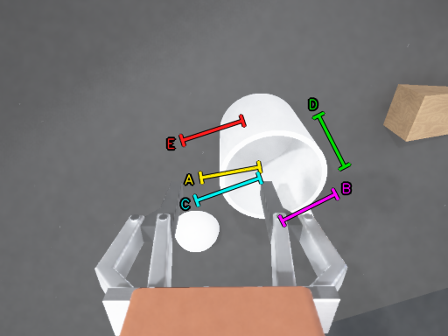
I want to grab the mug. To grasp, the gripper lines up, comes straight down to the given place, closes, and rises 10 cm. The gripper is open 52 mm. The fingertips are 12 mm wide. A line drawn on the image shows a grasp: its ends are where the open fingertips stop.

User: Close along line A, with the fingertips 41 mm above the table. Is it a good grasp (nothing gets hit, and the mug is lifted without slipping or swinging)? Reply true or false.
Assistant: true
